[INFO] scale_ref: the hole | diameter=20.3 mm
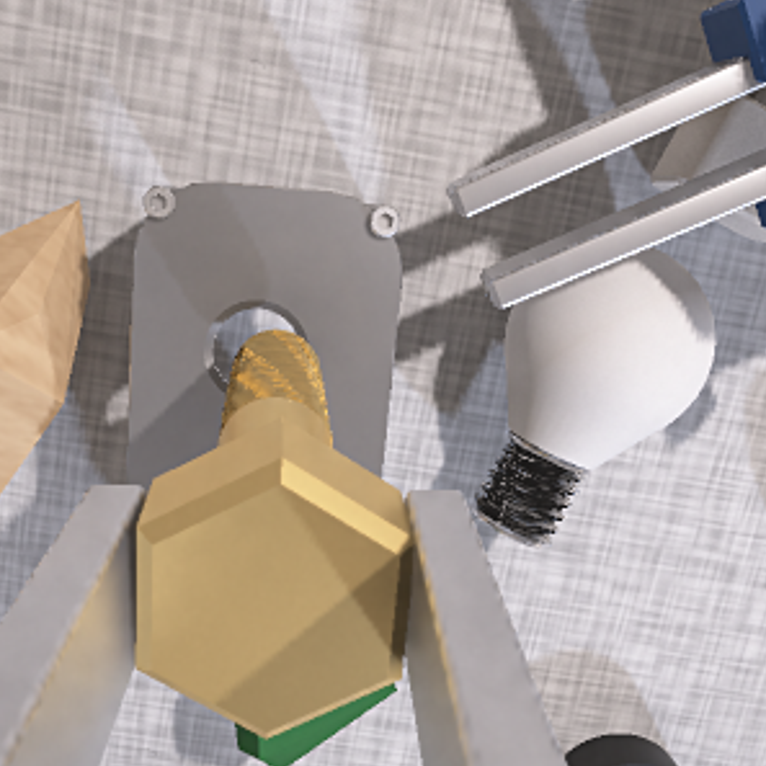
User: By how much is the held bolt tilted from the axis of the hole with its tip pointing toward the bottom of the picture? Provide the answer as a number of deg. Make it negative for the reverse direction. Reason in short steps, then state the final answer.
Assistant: Tip at (276, 371)
50 mm back along its center line: (275, 442)
If it were straight, that would be at (275, 419)
The difference has a component of 22.8 px toward the bottom of the picture
At about 5.65 px/mm, that's 22.8 / 5.65 = 4.0 mm
Its back end leans asin(4.0 / 50) = 5° that way, so its tip points toward the top of the picture
So: -5
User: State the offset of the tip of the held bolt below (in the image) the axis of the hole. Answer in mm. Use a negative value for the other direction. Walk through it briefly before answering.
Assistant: Tip at (276, 371), hole at (256, 352)
Gap along the axis ≈ 9.5 mm
Pushed straight in, it lands at (276, 364)
Its miss has a component of 11.8 px toward the bottom of the picture
Scale that way ≈ 4.29 px/mm
Offset = 11.8 / 4.29 = 2.8 mm
So: 2.8
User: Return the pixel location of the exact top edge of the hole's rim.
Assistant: (255, 308)
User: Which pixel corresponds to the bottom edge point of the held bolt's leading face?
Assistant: (276, 410)
